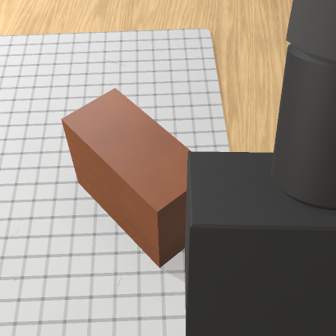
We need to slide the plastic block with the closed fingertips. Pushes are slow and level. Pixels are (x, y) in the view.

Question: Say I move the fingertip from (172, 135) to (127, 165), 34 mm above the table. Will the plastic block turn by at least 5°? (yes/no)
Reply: yes
